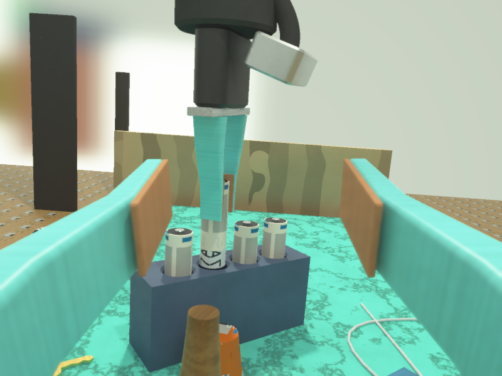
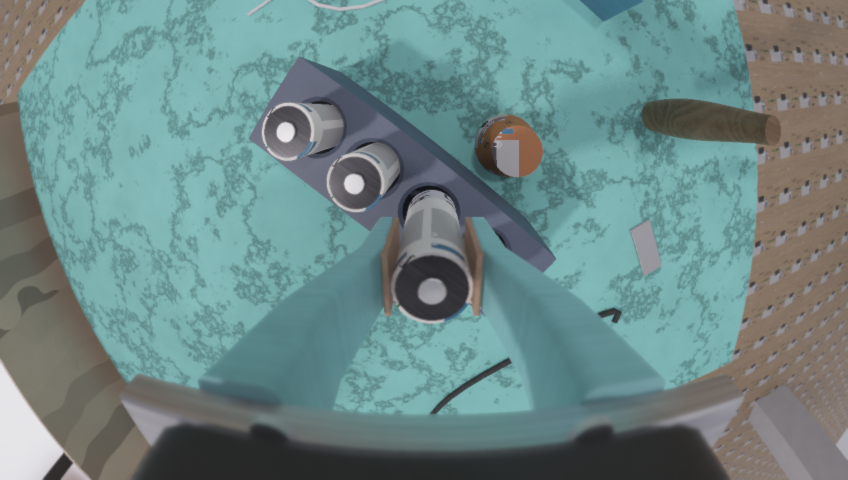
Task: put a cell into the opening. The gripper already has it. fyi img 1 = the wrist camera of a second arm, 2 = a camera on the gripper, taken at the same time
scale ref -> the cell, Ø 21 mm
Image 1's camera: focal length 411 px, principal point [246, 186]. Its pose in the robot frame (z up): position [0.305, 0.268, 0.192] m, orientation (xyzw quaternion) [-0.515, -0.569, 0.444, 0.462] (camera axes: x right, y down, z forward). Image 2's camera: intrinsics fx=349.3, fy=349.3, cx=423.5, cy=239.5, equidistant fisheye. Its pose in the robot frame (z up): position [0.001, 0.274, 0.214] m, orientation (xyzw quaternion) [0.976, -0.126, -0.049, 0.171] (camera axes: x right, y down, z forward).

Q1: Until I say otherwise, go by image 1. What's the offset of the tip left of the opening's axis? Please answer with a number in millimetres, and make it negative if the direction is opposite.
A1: +0.4
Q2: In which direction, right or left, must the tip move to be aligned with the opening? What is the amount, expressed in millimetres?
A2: 0.4 mm right
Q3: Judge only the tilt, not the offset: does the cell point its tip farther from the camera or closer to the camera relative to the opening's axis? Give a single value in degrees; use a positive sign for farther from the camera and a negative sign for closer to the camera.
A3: +2
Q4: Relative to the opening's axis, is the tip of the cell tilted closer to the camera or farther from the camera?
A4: farther
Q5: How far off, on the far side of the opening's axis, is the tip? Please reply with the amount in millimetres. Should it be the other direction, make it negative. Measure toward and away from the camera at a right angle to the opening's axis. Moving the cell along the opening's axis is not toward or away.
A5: -1.3
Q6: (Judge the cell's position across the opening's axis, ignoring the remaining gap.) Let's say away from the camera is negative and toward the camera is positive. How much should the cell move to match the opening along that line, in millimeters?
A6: -1.3 mm
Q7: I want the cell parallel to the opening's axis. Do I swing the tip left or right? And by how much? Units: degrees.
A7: 1° left
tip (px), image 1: [212, 263]
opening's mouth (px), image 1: [213, 263]
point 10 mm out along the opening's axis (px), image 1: [213, 252]
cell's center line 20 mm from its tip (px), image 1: [213, 240]
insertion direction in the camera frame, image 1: [-0.07, 0.98, 0.18]
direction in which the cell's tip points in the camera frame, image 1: [-0.06, 0.98, 0.21]
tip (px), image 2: [431, 213]
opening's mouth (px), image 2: [428, 213]
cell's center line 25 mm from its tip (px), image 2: [432, 231]
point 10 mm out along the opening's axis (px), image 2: [427, 219]
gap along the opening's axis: 0.5 mm
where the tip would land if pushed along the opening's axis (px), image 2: [431, 212]
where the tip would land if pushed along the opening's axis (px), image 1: [212, 264]
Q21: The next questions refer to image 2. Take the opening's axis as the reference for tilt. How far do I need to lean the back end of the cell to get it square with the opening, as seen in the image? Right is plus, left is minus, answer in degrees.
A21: -2°
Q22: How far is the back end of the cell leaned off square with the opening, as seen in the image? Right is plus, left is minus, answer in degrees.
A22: 2°
